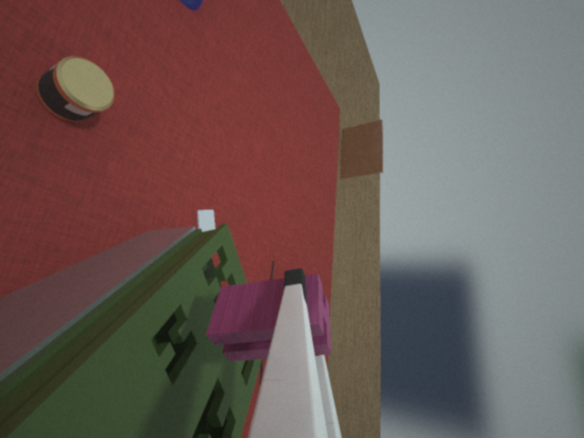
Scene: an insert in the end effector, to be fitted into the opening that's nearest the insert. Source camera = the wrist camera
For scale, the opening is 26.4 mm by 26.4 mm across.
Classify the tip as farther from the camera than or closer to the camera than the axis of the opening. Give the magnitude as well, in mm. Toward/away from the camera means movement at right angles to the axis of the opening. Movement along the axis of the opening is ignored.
farther, 5.2 mm
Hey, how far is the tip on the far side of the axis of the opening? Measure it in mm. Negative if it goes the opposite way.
5.2
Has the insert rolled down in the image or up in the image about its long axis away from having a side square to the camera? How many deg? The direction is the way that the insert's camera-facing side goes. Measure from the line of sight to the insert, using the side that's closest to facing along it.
up, 33°
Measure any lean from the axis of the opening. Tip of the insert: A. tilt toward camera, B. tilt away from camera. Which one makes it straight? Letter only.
A
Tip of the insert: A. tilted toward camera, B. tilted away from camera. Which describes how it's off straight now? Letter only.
B
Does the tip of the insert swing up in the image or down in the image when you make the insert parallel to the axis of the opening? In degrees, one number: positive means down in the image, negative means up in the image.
1
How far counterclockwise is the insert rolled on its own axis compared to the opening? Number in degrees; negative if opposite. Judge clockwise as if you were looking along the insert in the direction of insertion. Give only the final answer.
21
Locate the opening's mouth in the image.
[177, 342]
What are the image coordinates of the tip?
[225, 323]
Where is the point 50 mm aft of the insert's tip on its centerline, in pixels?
[321, 313]
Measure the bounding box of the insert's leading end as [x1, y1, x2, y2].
[206, 290, 240, 358]
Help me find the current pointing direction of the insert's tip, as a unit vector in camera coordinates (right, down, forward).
[-0.96, 0.18, 0.22]
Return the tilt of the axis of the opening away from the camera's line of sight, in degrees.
55°
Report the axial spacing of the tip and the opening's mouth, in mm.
23.8 mm
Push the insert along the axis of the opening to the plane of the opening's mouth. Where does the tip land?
[183, 329]
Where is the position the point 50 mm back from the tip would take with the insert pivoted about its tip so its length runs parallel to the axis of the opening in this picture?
[321, 310]
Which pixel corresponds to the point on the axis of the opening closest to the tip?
[220, 336]
